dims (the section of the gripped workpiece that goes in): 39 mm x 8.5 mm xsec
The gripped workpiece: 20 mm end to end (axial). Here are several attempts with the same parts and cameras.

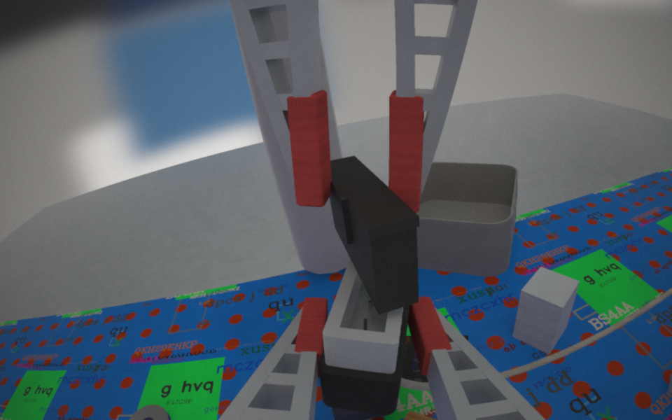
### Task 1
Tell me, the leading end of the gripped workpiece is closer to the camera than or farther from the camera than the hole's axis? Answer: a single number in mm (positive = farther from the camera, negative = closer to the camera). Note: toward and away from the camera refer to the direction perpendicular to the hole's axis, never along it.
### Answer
+2.5

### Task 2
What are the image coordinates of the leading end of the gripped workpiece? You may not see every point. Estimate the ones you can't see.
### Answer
[369, 259]

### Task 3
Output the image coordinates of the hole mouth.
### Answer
[375, 272]

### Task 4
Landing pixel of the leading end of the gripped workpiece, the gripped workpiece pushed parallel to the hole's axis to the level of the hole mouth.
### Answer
[369, 266]

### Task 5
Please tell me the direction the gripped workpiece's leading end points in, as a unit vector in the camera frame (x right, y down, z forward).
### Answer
[0.15, 0.89, 0.43]

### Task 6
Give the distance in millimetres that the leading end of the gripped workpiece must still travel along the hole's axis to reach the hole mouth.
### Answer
2.2 mm

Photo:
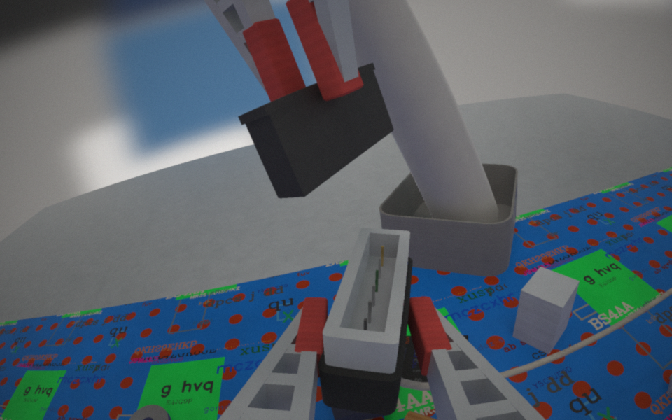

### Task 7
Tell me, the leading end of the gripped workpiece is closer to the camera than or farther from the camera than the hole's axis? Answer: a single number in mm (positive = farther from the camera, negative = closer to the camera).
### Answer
+14.0

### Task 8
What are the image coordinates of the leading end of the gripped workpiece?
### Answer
[343, 159]

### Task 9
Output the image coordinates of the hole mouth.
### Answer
[375, 272]

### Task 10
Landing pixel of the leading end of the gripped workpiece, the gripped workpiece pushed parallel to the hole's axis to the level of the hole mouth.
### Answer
[345, 243]

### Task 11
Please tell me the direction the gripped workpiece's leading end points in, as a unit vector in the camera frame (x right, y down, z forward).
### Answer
[0.35, 0.86, 0.37]

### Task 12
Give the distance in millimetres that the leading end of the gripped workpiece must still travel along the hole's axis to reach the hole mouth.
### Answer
23.7 mm

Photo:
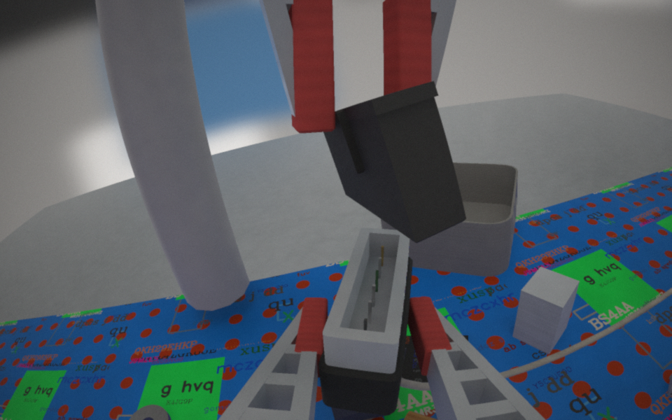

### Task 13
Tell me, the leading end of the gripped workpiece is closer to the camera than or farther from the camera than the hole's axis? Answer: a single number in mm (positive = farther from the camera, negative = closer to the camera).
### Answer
-7.6

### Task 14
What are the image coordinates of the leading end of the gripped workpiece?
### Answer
[391, 205]

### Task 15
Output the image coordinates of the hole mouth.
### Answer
[375, 272]

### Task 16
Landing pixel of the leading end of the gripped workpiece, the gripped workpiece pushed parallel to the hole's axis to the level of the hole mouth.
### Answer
[387, 292]

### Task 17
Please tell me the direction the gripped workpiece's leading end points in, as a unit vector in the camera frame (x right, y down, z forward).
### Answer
[0.33, 0.90, 0.28]

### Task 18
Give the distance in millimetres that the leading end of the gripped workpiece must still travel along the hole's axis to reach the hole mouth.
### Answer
21.0 mm

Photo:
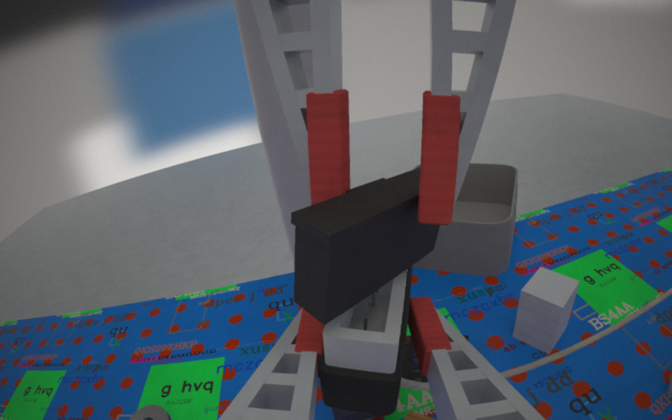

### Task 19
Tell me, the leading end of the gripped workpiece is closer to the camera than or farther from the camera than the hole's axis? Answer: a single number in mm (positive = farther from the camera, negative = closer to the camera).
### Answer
-4.6

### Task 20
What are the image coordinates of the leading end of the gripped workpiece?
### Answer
[374, 273]

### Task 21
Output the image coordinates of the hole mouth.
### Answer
[375, 272]

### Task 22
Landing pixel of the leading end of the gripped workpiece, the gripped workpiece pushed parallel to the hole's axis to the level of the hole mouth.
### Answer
[373, 284]

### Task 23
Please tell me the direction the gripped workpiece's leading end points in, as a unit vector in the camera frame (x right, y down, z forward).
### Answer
[-0.08, 0.88, 0.46]

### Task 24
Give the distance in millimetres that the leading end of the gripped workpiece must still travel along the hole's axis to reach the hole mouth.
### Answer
2.9 mm

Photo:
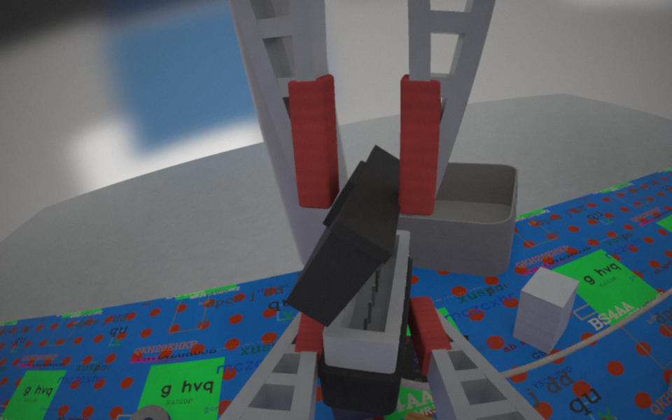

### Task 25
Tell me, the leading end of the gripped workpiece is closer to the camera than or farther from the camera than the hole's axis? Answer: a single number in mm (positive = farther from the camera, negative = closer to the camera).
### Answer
-4.5

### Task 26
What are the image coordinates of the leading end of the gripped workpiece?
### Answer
[332, 255]

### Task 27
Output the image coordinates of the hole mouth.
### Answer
[375, 272]

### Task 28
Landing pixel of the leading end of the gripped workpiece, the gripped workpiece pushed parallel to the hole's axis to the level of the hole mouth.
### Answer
[334, 284]

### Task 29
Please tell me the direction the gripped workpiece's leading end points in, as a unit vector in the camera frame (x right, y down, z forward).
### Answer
[-0.47, 0.74, 0.49]

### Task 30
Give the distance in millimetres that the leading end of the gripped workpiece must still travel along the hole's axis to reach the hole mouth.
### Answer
7.8 mm

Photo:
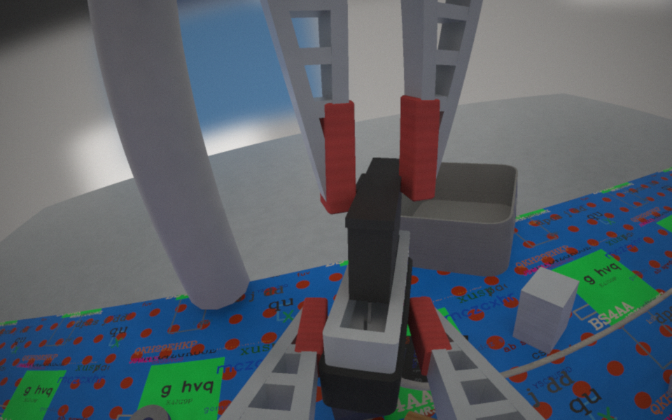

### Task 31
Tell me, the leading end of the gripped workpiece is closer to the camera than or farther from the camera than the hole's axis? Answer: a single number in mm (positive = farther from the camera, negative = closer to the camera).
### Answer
+8.0

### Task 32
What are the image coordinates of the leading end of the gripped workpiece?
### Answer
[379, 254]

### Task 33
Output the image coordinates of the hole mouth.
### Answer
[375, 272]

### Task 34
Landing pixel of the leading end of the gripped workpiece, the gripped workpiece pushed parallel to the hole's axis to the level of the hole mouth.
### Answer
[379, 255]

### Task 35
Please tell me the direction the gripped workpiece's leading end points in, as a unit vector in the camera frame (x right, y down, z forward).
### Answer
[0.03, 0.91, 0.42]

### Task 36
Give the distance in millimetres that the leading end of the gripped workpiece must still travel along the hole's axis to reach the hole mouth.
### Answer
0.2 mm

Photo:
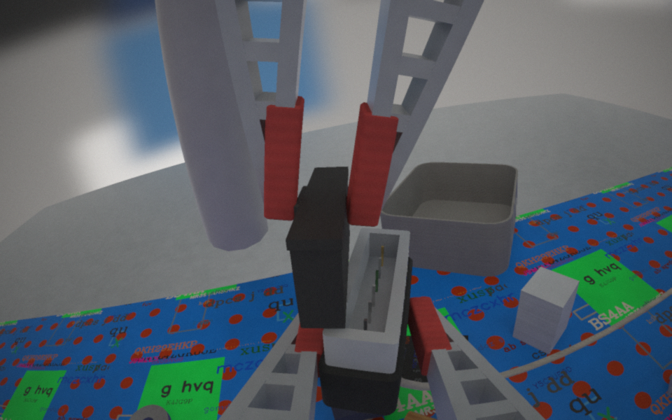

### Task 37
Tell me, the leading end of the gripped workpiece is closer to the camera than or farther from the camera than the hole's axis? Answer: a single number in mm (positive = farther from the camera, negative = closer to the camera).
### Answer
-0.7

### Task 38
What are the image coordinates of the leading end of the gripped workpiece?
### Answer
[330, 272]

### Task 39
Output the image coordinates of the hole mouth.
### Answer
[375, 272]

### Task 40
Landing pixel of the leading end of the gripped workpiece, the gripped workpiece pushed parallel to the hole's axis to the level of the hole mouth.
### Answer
[330, 275]

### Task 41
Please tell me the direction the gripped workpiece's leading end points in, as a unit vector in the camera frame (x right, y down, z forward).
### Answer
[0.05, 0.92, 0.40]

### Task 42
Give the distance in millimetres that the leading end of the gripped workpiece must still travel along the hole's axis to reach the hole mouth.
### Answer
0.6 mm
